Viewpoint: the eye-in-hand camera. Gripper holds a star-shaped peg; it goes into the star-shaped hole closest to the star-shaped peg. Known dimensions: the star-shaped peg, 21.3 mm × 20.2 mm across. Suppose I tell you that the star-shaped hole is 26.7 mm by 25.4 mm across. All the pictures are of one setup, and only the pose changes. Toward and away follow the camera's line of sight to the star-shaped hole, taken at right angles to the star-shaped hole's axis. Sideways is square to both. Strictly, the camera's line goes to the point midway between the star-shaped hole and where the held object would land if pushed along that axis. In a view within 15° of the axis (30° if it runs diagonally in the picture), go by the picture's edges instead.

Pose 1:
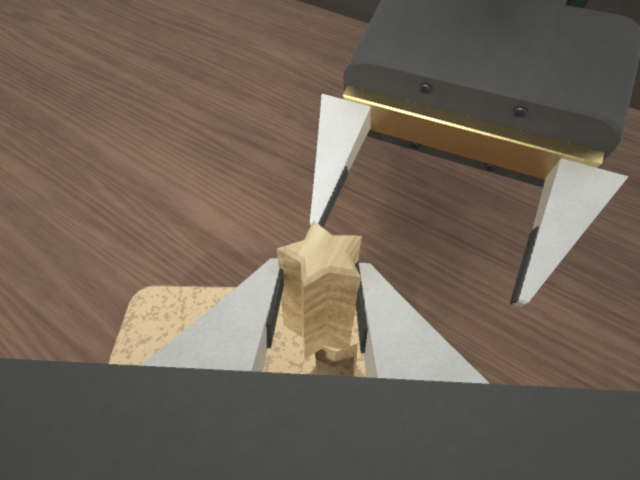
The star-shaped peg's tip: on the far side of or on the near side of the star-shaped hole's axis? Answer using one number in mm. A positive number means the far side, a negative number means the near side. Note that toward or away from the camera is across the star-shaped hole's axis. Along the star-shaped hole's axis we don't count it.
2.4

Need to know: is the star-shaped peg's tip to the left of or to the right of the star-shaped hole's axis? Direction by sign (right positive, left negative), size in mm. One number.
-7.1

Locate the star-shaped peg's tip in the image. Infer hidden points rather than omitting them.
[319, 330]

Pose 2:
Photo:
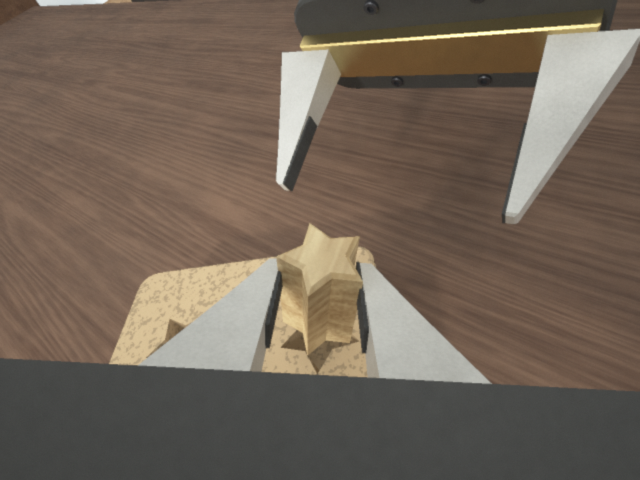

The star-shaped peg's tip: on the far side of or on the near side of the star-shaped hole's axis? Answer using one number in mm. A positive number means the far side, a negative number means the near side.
-2.3

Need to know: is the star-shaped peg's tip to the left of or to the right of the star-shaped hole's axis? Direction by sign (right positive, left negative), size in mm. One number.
1.4

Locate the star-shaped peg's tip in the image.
[319, 323]

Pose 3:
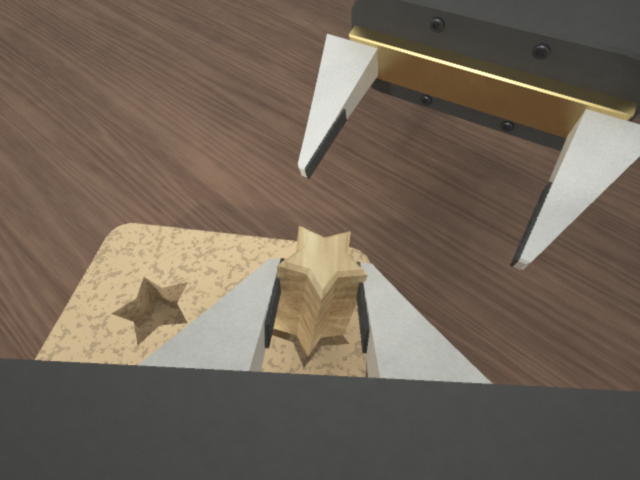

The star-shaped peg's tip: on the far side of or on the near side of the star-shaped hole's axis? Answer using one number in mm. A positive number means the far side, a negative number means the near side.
-2.0

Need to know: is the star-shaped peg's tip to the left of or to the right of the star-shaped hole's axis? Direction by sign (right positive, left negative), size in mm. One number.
-0.1

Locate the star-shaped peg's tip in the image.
[309, 322]

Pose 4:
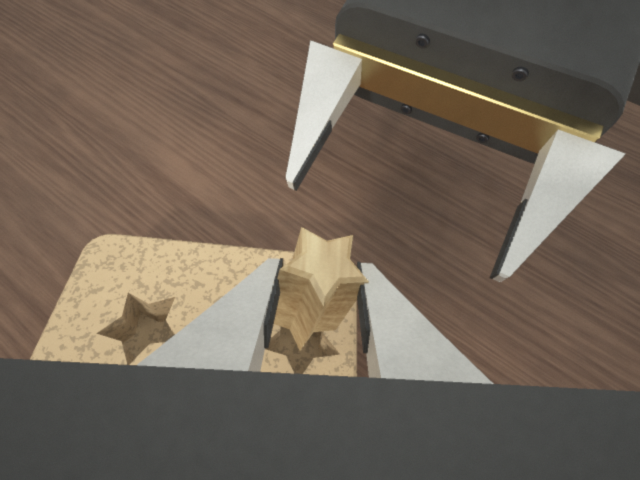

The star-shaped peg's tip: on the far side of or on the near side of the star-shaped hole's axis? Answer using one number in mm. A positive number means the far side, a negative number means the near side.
2.3

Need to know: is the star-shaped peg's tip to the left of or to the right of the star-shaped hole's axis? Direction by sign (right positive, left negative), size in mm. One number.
-0.9

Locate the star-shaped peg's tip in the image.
[302, 316]

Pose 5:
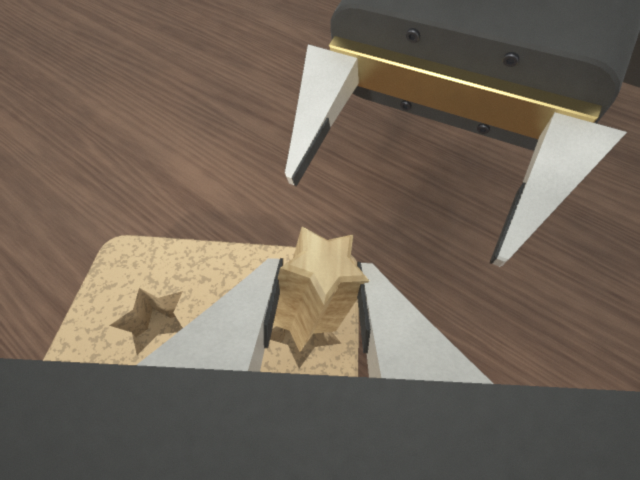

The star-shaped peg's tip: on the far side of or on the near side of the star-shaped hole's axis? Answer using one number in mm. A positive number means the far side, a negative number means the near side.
-2.2

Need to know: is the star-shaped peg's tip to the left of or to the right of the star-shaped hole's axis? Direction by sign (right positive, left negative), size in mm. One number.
-0.3

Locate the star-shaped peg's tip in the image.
[302, 317]

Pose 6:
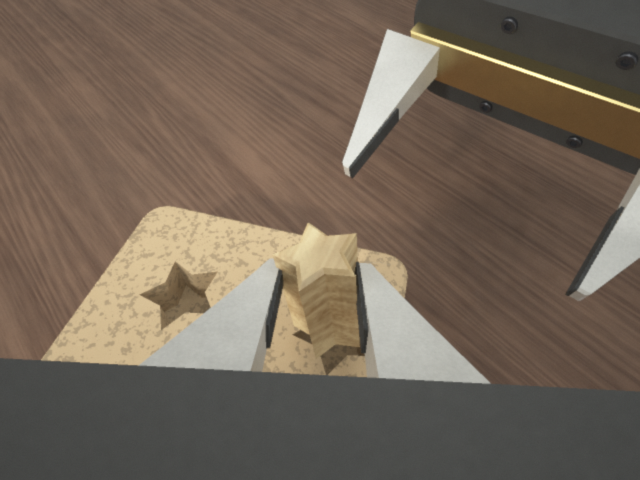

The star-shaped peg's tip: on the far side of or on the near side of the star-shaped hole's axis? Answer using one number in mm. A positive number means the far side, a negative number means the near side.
0.1

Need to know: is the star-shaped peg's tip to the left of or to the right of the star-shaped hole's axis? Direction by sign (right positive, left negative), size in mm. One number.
-2.3

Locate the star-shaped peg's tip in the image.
[330, 328]

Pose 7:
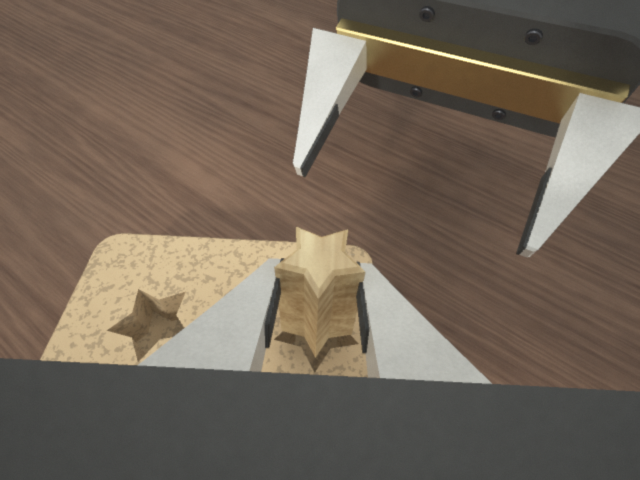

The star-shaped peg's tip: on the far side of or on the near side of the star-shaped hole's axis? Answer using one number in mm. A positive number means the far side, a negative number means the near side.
0.0

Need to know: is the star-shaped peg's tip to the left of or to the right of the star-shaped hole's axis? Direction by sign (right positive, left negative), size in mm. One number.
0.0

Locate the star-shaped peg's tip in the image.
[317, 323]

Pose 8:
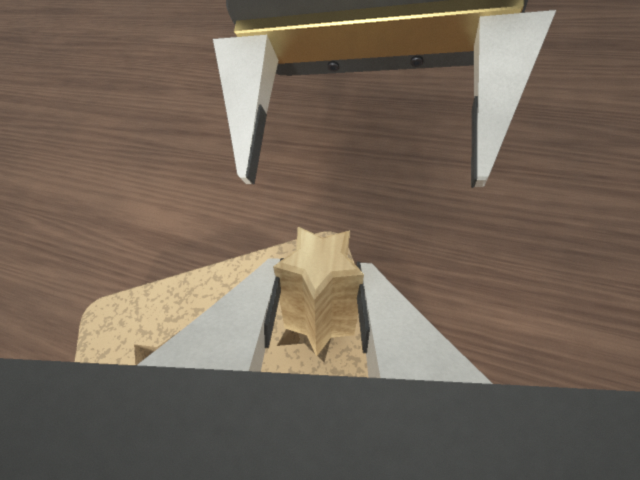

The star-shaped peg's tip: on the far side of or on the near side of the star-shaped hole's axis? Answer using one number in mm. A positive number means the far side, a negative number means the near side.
-3.1

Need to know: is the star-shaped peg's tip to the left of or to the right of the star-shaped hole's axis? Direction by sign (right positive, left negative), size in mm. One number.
1.9

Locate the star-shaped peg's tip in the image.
[320, 322]
